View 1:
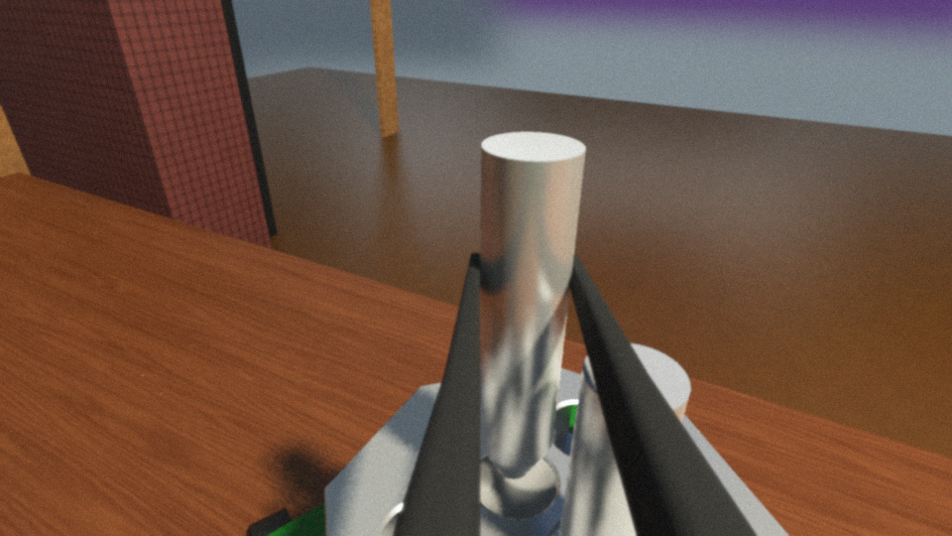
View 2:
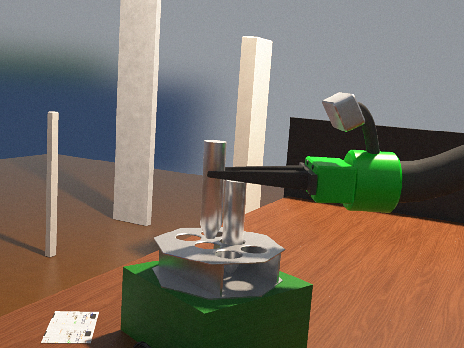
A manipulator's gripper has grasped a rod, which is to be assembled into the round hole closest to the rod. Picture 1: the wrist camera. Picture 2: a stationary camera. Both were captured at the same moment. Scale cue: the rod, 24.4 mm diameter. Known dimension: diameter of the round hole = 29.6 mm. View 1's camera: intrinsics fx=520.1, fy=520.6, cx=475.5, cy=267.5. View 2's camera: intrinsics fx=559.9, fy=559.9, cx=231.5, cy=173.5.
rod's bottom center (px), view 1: (512, 465)
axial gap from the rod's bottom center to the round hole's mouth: 9.2 mm
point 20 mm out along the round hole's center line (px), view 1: (517, 437)
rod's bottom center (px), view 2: (210, 237)
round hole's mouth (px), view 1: (514, 478)
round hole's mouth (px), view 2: (207, 245)

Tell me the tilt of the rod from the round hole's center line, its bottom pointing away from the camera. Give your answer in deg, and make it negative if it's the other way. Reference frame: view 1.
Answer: 0
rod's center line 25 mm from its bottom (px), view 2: (211, 216)
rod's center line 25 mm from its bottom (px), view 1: (516, 410)
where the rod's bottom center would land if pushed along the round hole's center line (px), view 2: (209, 245)
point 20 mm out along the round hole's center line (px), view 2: (208, 228)

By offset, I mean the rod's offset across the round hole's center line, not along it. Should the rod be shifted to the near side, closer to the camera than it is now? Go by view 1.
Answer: No

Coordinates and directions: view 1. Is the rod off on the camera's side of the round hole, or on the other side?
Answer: the camera's side

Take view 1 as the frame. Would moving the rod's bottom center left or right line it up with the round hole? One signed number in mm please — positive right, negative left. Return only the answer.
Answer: 1.0
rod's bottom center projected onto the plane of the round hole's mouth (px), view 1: (511, 484)
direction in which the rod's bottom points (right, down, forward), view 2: [-0.06, 0.99, 0.16]
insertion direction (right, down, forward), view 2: [-0.07, 0.99, 0.16]
